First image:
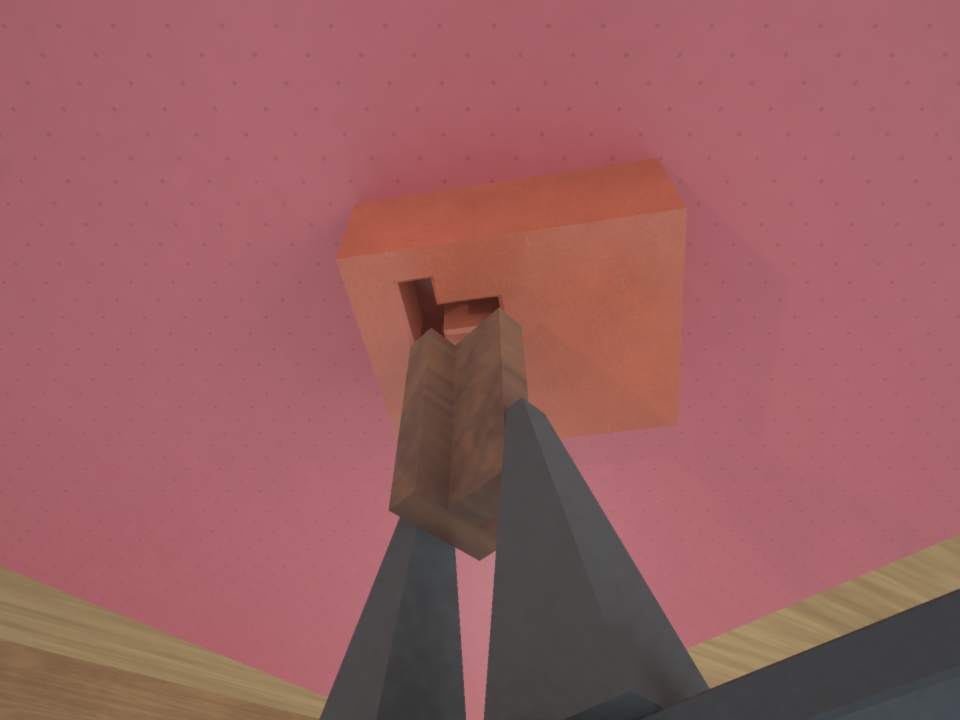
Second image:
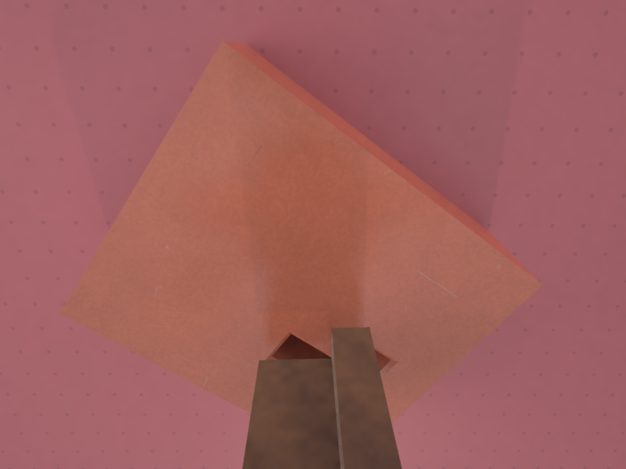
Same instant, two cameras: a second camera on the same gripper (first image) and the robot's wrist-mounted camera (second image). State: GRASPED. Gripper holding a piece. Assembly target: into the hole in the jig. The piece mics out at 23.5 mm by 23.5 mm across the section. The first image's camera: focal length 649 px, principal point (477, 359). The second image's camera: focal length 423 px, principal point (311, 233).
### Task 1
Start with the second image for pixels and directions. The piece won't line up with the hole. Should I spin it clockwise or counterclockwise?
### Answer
Spin it 38° clockwise.

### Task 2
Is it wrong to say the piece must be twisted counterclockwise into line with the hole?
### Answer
Yes

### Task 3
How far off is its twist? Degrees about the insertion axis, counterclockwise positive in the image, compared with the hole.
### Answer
+38

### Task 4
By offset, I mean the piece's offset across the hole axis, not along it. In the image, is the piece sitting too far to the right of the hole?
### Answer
No

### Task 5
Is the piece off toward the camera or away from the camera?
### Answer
toward the camera

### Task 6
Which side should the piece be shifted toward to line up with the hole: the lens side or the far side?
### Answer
the far side

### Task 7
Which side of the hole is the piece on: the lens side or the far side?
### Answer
the lens side
